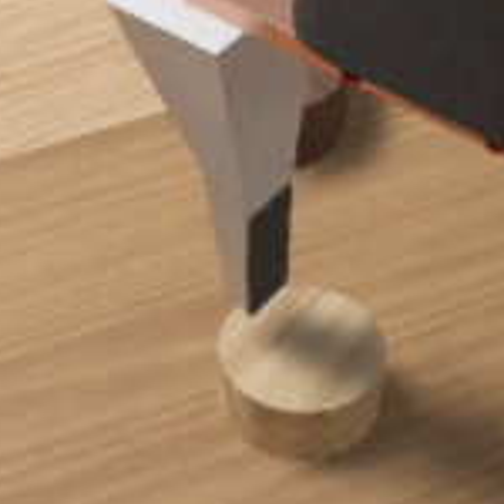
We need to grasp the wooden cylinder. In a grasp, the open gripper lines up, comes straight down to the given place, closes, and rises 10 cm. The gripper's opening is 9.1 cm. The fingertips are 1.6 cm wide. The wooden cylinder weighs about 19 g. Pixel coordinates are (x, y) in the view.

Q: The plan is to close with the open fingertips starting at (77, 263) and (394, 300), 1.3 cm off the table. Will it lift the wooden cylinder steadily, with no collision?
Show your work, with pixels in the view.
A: Way in: clear.
The fingers overlap it by 0.7 cm from their tips.
They only catch its edge, so the first finger pushes it aside.
Answer: No
